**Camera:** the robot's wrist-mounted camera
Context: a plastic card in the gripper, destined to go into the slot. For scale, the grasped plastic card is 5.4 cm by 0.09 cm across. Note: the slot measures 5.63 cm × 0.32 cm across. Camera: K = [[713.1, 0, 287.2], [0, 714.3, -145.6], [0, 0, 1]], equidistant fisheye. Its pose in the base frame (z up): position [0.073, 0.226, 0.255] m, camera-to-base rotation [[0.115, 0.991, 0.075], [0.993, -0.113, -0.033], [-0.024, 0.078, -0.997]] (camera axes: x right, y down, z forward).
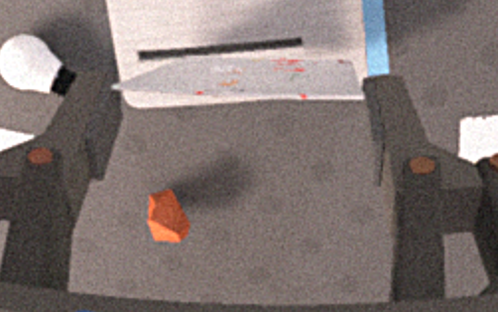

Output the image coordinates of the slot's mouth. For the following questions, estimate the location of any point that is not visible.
[218, 50]

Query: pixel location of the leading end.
[269, 59]

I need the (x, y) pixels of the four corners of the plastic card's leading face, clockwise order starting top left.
[192, 55], [347, 59], [347, 62], [192, 58]

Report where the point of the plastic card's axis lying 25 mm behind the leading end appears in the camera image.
[262, 67]

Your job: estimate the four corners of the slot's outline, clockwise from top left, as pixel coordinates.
[137, 52], [301, 38], [302, 47], [138, 60]

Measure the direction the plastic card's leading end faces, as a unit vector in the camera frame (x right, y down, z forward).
[0.06, 0.20, 0.98]

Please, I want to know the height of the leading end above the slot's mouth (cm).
0.38

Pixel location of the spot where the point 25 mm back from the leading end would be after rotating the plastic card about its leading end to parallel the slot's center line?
[264, 89]

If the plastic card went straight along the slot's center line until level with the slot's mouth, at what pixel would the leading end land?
[269, 56]

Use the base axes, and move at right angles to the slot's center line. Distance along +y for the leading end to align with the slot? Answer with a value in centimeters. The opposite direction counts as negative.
-1.67

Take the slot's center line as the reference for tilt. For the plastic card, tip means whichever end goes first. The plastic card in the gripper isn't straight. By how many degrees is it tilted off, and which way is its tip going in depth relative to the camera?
15°, tip away from the camera

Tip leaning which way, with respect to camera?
Away from the camera.

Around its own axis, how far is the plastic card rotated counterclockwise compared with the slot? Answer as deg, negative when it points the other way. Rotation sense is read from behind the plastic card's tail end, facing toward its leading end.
-7

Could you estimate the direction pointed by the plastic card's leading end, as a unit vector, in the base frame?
[0.28, 0.00, -0.96]

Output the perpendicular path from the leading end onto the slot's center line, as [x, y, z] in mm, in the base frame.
[-3.6, -16.7, 0.0]

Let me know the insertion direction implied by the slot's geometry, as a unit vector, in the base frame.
[0.00, 0.00, -1.00]

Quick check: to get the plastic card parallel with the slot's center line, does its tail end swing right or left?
Right

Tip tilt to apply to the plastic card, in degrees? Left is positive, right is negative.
+6°

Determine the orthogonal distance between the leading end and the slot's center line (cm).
1.71
